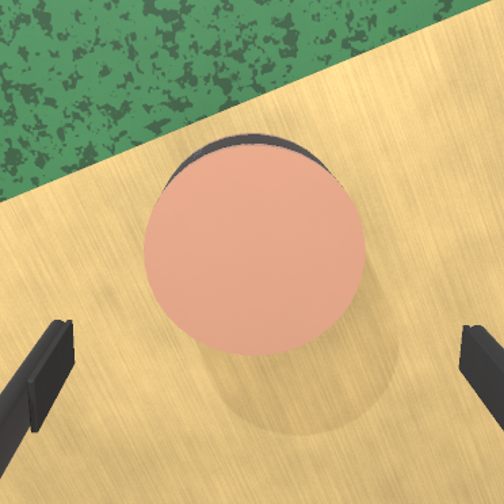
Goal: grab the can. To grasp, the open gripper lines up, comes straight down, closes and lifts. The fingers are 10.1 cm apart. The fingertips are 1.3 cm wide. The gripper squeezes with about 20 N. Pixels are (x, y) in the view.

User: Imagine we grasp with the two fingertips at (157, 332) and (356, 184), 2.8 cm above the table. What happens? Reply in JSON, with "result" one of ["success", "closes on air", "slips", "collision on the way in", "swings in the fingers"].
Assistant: {"result": "success"}
